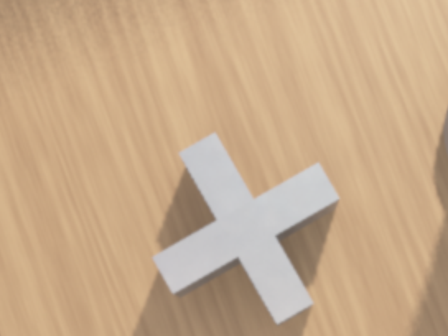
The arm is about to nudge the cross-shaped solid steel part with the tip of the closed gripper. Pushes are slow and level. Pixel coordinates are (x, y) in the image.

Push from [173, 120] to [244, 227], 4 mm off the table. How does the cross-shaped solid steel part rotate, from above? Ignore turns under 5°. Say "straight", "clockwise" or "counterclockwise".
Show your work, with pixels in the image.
In the image, it goes mostly down.
The center of mass is at [247, 232].
The push's line passes through the center of mass.
Pushing down, through the center of mass, slides it with almost no turn.
Answer: straight
